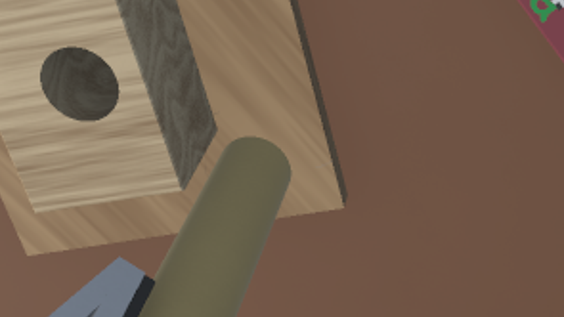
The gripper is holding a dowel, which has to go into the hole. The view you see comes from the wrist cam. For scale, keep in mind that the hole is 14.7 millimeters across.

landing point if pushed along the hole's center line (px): (260, 158)

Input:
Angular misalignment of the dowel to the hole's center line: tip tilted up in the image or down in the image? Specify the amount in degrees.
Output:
up, 2 deg
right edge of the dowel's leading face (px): (291, 170)

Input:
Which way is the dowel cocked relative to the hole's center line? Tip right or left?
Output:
right

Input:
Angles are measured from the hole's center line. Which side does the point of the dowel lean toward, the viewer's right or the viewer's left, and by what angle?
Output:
The viewer's right, 2°

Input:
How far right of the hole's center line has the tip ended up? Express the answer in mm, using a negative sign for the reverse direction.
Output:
33

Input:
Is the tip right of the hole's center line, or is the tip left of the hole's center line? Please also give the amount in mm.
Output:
right, 33 mm
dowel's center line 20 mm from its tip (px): (231, 219)
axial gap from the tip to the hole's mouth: 6 mm

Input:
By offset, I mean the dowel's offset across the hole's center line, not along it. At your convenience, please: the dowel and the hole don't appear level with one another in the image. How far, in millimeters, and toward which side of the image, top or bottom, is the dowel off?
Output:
Toward the bottom, 15 mm

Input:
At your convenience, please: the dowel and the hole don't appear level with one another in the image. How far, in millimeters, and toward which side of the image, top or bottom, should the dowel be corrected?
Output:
Toward the top, 15 mm
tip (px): (255, 169)
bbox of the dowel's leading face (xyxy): [219, 136, 290, 202]
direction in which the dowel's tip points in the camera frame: [0.03, -0.57, 0.82]
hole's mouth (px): (79, 85)
